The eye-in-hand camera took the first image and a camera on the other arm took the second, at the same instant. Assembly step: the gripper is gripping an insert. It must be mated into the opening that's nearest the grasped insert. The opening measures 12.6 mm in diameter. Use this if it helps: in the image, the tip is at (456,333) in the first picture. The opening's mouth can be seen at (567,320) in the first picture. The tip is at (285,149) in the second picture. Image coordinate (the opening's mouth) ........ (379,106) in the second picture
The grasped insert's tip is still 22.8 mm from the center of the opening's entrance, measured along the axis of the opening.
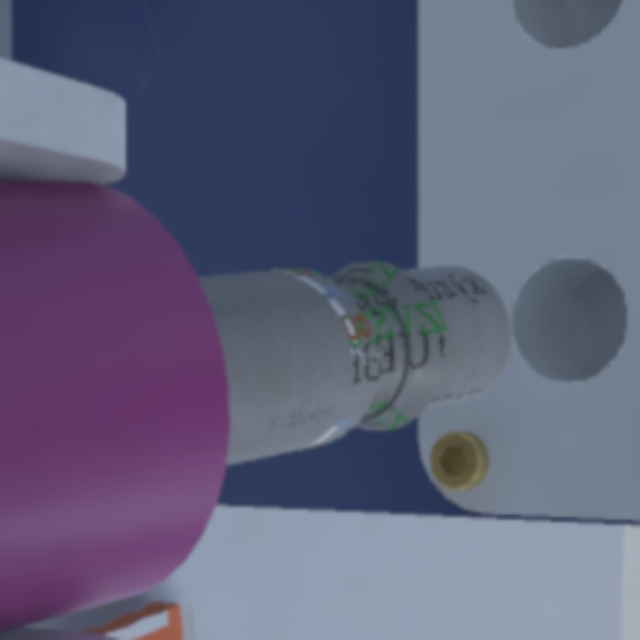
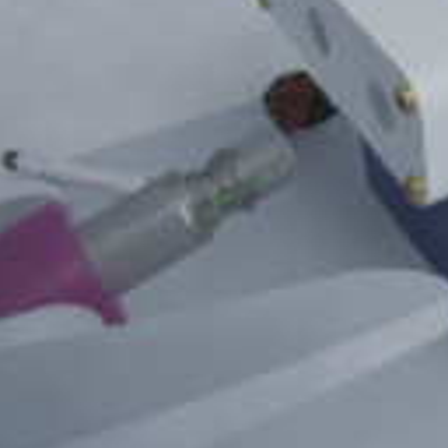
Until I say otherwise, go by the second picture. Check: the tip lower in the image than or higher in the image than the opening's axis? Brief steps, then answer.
Tip at (285,149), opening at (379,106)
Gap along the axis ≈ 22.8 mm
Pushed straight in, it lands at (384,111)
Its miss has a component of 6.4 px down in the image
Scale that way ≈ 4.74 px/mm
Offset = 6.4 / 4.74 = 1.4 mm
Answer: lower
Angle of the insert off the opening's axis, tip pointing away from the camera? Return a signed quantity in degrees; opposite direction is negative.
1
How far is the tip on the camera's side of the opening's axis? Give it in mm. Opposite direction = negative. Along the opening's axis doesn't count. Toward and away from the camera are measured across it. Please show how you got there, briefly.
The second picture: tip at (285,149), opening at (379,106)
The first picture: tip at (456,333), opening at (567,320)
Let g be the gap along the axis, d the offset away from the second picture's camera, and s the offset downward in the second picture
s ≈ 1.3 mm
In the second picture it looks 21.2 mm out along the axis: 0.95 g + 0.3 d = 21.2
In the first picture it looks 2.2 mm across the axis (down is positive): -0.67 d + 0.74 s = 2.2
Solving: g = 22.9 mm, d = -1.8 mm
Answer: 1.8
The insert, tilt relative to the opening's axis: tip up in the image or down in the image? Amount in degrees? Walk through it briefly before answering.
Tip at (285,149)
50 mm back along its center line: (74,276)
If it were straight, that would be at (56,236)
The difference has a component of 42.9 px down in the image
At about 5.26 px/mm, that's 42.9 / 5.26 = 8.2 mm
Its tail end leans asin(8.2 / 50) = 9° that way, so its tip points up in the image
Answer: up, 9°
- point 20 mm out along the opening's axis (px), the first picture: (470,310)
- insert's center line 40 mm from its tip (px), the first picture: (132,383)
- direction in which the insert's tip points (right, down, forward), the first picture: [0.70, -0.12, 0.70]
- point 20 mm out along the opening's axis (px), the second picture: (294,139)
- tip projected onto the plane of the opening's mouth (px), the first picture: (568,341)
